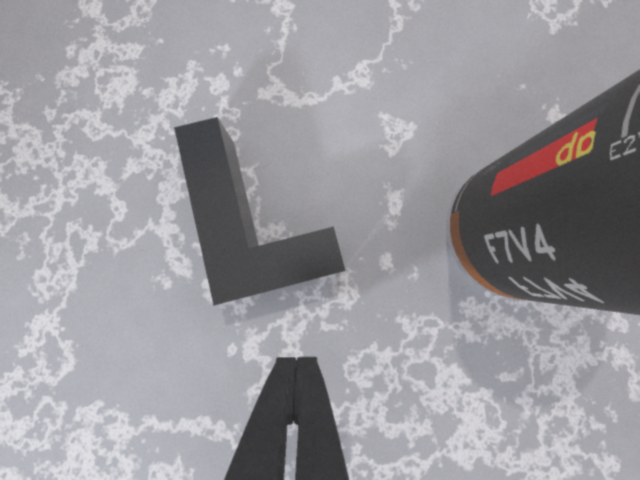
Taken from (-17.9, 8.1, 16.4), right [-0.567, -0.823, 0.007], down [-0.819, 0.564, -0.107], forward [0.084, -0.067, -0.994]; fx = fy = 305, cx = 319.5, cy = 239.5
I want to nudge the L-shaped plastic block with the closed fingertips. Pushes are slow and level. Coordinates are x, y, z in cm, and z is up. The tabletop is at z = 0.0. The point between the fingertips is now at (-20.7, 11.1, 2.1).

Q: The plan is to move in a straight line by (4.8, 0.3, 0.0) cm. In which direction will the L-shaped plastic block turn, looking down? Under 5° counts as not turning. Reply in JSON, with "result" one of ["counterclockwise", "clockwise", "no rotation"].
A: {"result": "clockwise"}

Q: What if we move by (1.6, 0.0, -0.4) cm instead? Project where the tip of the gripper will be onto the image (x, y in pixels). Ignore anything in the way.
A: (277, 329)

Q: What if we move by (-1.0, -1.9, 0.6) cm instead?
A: (344, 359)

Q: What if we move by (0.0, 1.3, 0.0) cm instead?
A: (273, 378)

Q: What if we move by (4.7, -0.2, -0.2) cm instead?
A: (245, 273)

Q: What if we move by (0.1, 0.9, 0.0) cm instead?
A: (279, 371)

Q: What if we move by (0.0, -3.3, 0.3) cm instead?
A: (356, 321)
